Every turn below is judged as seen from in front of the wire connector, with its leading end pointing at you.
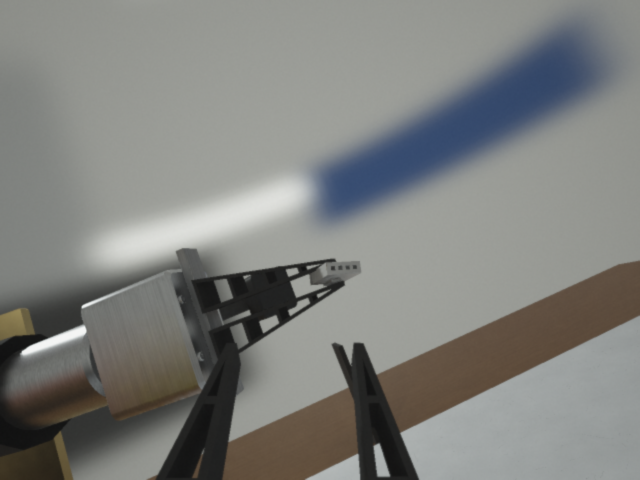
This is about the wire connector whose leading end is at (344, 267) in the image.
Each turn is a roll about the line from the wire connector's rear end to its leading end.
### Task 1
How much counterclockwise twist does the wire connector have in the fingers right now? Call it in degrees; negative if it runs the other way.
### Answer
-15.5

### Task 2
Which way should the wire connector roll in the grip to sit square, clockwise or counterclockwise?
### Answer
counterclockwise

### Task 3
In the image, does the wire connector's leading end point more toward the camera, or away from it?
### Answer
toward
